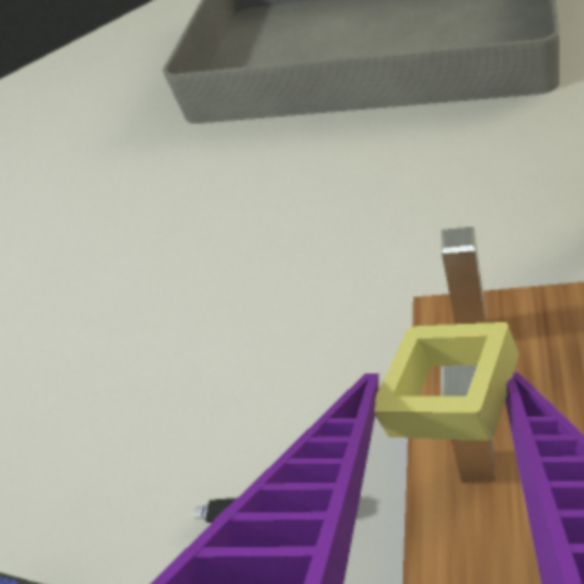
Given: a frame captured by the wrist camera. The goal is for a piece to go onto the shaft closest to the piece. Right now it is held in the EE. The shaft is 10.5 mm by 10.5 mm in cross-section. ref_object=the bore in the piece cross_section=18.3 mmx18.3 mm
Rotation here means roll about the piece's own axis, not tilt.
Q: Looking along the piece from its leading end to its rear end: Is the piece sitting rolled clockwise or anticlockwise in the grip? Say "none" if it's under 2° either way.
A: anticlockwise
